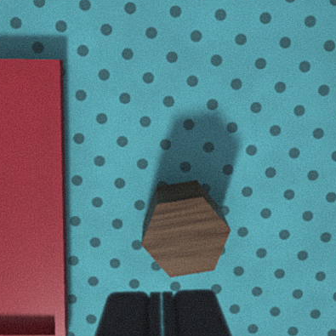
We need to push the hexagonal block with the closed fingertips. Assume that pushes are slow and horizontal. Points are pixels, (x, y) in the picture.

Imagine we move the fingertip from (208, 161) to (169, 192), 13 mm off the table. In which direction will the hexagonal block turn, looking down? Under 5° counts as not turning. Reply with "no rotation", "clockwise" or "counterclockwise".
counterclockwise

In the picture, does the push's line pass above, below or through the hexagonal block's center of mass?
Above it

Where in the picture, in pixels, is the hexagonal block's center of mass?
(183, 226)

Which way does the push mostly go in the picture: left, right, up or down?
left
